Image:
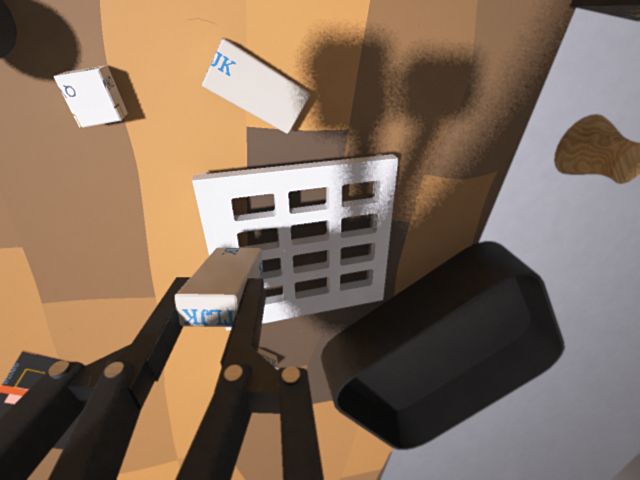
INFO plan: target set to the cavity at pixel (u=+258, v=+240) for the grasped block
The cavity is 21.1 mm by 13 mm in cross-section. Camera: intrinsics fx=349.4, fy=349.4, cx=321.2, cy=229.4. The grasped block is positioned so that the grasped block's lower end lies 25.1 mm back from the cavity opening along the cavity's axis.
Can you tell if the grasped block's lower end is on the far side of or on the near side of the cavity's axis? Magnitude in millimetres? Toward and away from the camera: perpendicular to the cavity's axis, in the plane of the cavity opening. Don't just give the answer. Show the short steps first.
Leading end at (239, 260), cavity at (258, 240)
Gap along the axis ≈ 25.1 mm
Pushed straight in, it lands at (236, 230)
Its miss has a component of 12.5 px to the near side
Scale that way ≈ 1.67 px/mm
Offset = 12.5 / 1.67 = 7.5 mm
Answer: 7.5 mm to the near side
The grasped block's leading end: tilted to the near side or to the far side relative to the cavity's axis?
Far side
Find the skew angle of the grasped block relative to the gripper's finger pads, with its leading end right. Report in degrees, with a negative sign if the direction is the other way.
0
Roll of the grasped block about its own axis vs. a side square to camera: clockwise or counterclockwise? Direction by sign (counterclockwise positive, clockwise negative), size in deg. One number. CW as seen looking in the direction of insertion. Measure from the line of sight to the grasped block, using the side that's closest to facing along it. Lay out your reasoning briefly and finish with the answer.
Across its leading end, its midline runs from (218, 260) to (261, 260)
Square to the camera, that would run from (220, 248) to (258, 271)
So it's rolled about 34° counterclockwise
Answer: 34
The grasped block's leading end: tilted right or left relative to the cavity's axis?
Right
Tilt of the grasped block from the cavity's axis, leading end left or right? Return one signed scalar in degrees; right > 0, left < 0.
16
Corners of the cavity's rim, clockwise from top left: (236, 232), (278, 226), (280, 247), (239, 253)
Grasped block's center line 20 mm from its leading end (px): (225, 281)
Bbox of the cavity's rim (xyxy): [236, 226, 280, 253]
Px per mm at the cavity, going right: 2.0
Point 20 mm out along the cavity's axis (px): (262, 263)
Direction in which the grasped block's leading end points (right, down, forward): [0.04, -0.33, 0.94]
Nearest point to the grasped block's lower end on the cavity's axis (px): (264, 270)
